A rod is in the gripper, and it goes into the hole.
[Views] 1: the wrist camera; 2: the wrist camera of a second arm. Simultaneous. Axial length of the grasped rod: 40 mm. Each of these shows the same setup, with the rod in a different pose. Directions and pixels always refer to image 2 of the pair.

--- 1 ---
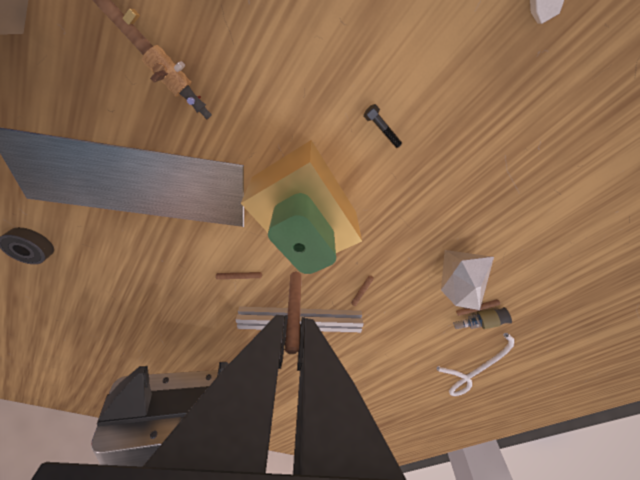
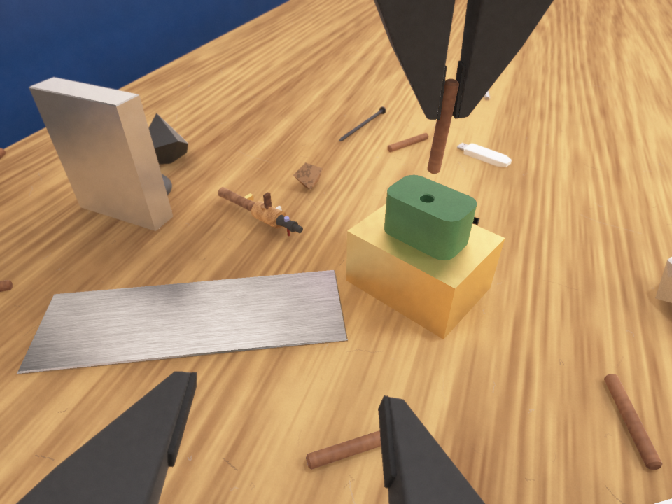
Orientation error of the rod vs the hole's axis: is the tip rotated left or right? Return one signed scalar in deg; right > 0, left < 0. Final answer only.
-3
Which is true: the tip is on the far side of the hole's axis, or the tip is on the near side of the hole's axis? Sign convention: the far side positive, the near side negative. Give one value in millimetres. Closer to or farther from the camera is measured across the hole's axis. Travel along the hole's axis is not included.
-3.2

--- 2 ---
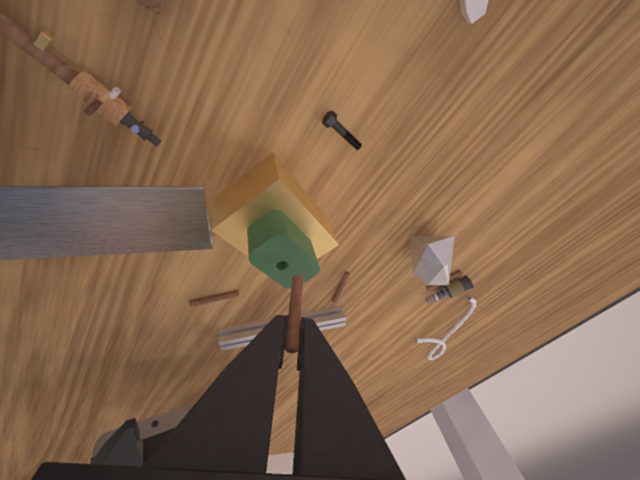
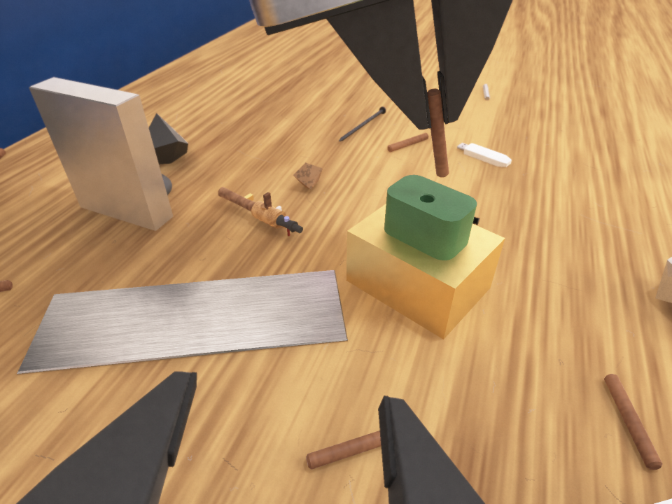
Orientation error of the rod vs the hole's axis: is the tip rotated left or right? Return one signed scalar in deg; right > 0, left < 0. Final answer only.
13
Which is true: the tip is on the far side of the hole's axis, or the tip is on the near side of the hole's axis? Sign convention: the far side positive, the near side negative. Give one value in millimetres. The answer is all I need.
4.3

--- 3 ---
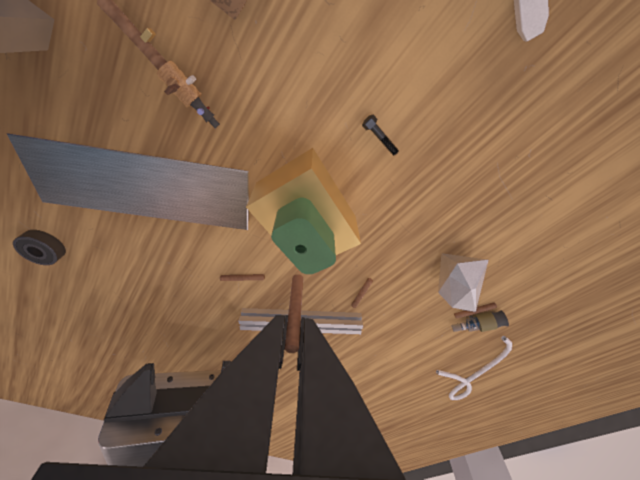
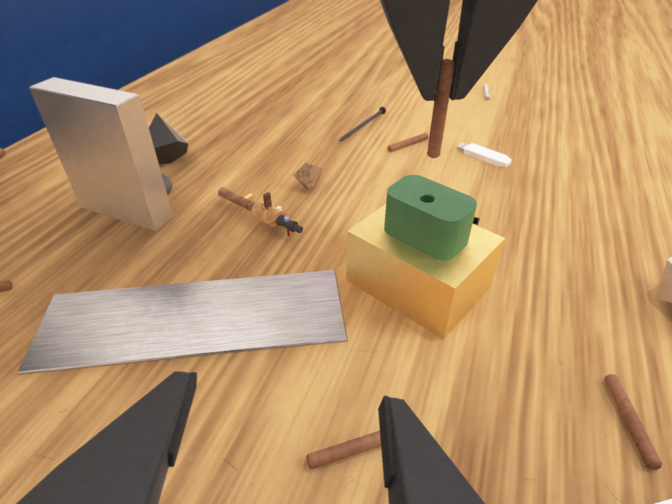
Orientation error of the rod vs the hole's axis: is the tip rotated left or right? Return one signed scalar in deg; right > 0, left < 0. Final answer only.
0
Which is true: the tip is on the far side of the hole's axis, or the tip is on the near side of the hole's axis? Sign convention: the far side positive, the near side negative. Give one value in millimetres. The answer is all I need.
0.0

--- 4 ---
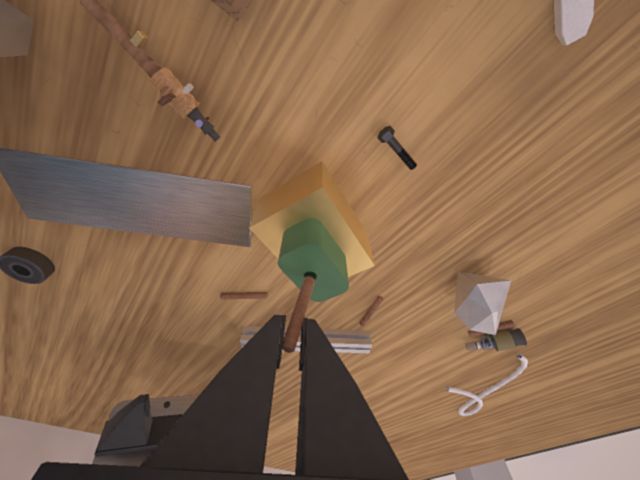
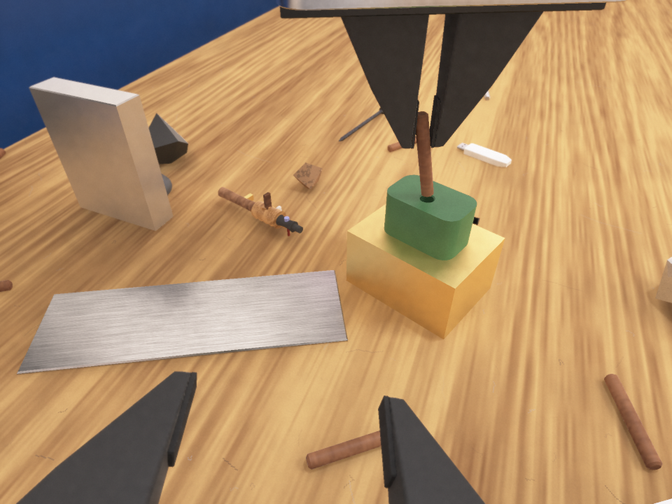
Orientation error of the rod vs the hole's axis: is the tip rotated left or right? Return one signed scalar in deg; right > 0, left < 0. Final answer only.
11
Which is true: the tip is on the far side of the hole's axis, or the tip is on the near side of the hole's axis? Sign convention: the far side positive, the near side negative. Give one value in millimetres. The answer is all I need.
-0.1
